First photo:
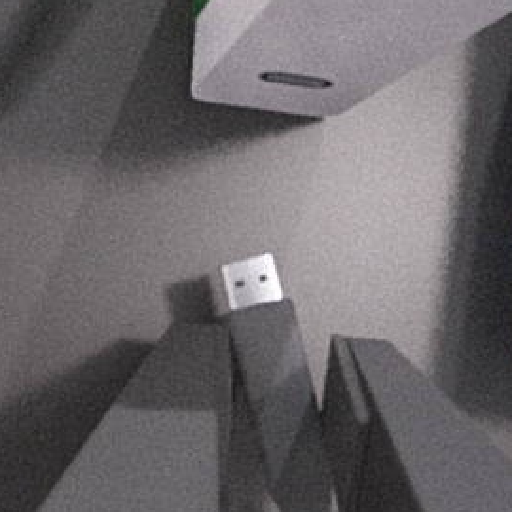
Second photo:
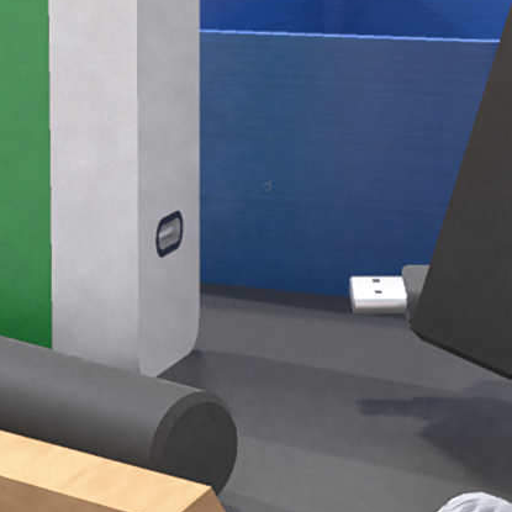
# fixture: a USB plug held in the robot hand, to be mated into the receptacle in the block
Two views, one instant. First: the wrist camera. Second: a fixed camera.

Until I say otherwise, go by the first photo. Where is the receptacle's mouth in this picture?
x=295, y=79

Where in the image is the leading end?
x=245, y=259

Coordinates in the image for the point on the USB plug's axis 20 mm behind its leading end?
x=278, y=389

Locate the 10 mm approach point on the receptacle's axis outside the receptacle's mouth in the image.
x=292, y=145

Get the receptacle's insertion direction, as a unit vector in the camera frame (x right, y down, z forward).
[0.07, -1.00, -0.04]

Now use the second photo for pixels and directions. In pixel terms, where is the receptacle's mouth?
x=169, y=233

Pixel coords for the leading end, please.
x=351, y=295

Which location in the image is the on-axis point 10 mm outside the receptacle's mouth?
x=238, y=238

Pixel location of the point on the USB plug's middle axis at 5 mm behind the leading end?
x=390, y=295

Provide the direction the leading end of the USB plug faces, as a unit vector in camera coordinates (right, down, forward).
[-0.99, 0.02, 0.15]

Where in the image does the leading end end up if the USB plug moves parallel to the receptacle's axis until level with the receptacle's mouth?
x=158, y=280

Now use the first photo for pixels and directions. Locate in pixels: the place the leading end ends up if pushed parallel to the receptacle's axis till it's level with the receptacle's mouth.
x=257, y=85

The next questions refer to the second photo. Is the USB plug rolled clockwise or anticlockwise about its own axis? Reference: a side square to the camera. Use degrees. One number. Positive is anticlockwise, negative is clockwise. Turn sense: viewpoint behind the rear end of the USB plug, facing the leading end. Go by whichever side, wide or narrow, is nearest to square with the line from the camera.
24

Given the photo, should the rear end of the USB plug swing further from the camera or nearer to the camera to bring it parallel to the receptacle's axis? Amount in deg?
18 degrees nearer

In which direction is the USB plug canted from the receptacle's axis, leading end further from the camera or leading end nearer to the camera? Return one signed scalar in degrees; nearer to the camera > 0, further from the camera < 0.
18

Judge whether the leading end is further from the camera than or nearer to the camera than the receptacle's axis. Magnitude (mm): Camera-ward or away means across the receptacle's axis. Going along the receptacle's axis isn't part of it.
3.0 mm nearer

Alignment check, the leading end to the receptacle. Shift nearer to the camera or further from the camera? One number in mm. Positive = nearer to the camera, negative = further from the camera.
-3.0

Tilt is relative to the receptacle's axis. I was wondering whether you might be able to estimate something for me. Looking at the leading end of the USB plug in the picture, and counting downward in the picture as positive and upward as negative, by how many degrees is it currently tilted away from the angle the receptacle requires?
+5°

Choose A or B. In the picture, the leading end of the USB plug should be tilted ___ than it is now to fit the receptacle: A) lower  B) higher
B

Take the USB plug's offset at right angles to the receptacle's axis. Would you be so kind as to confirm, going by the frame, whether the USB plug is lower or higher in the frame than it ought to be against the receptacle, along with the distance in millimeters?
Lower, 6.5 mm

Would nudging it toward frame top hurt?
No

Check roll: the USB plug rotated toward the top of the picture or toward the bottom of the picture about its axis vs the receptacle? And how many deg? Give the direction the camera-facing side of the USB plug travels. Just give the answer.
11 degrees down

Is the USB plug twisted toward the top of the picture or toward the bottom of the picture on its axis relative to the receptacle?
down
